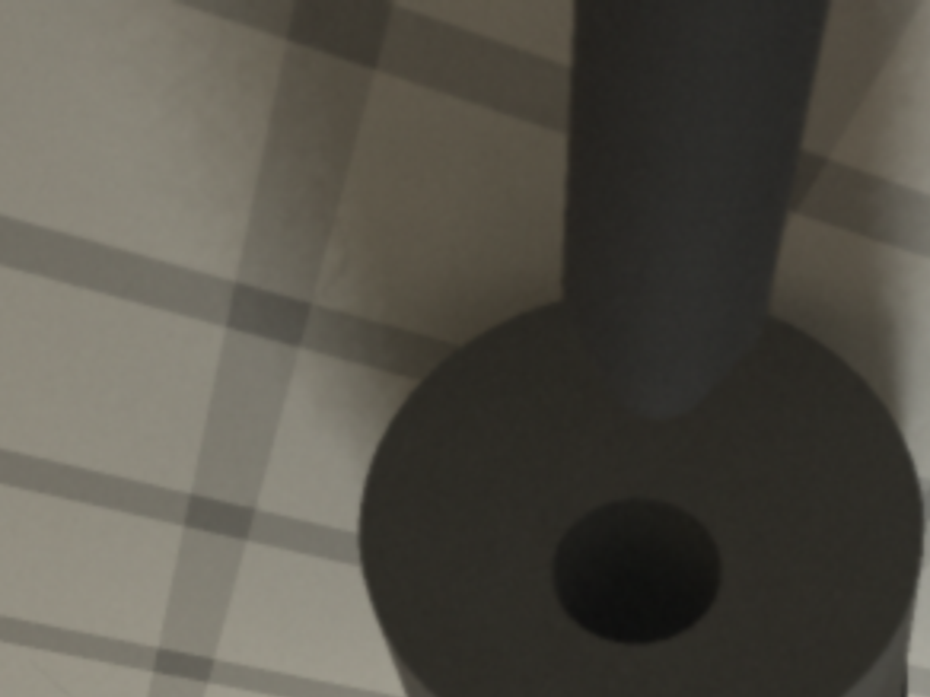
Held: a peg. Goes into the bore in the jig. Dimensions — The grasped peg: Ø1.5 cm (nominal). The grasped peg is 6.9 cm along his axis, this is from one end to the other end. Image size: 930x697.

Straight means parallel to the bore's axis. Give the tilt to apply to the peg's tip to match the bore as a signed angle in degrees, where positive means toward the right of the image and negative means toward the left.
+7.7°
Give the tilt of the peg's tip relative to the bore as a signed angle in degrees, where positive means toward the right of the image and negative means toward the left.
-7.7°
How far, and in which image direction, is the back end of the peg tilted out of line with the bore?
7.7° to the right
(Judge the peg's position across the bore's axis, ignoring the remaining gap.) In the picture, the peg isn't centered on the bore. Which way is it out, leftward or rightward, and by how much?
Rightward, 3 mm
